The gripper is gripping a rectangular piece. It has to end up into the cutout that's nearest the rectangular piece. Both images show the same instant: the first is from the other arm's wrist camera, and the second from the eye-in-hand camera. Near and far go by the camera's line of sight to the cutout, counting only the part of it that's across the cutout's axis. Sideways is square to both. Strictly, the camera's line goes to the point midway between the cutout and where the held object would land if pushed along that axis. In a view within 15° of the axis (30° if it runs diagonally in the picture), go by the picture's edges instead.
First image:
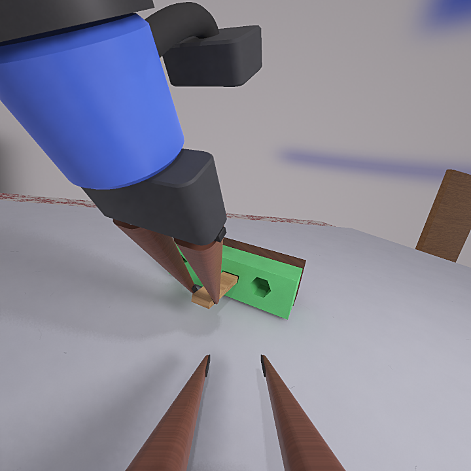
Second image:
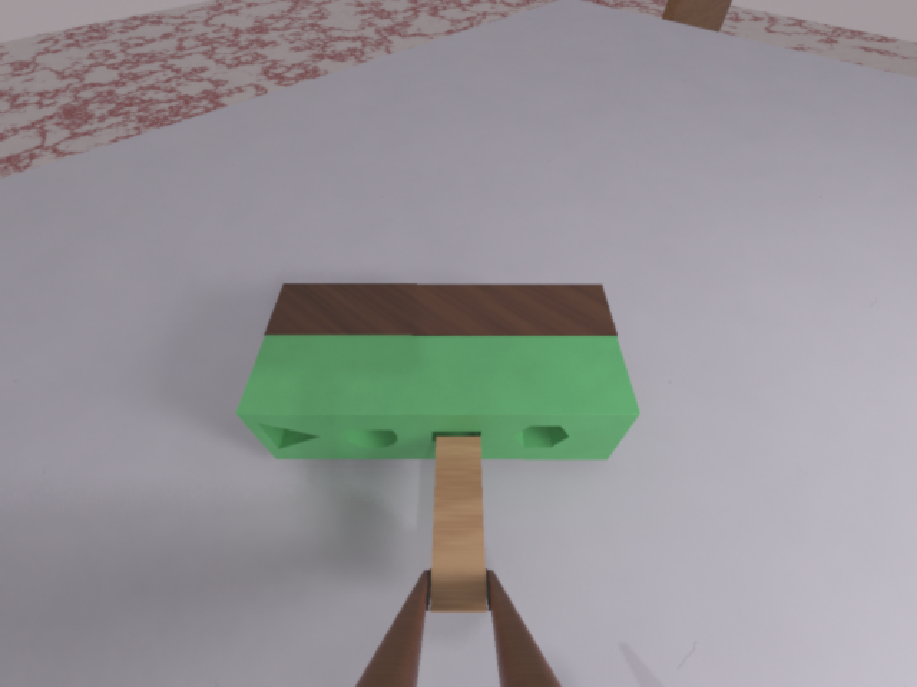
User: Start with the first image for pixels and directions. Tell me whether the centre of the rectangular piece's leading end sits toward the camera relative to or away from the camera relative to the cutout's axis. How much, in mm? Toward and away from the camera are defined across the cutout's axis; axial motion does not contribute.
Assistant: Toward, 1.5 mm
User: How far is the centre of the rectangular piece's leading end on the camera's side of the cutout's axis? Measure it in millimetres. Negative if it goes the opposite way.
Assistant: 1.5
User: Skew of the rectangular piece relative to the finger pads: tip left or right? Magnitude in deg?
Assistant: 0°
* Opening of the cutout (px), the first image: (229, 276)
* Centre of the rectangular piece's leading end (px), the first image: (230, 277)
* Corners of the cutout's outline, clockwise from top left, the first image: (222, 270), (239, 275), (237, 283), (221, 277)
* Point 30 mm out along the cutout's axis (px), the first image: (219, 285)
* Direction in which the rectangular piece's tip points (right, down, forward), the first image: [0.40, -0.18, 0.90]
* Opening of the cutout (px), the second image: (456, 436)
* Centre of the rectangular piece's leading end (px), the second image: (458, 440)
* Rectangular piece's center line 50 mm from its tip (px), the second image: (458, 547)
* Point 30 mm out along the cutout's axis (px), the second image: (455, 496)
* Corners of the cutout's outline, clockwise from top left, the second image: (431, 431), (481, 431), (480, 441), (432, 441)
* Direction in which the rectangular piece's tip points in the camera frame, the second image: [0.00, -0.79, 0.62]
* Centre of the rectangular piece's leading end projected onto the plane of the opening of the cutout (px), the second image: (458, 435)
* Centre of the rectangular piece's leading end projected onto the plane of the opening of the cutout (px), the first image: (230, 276)
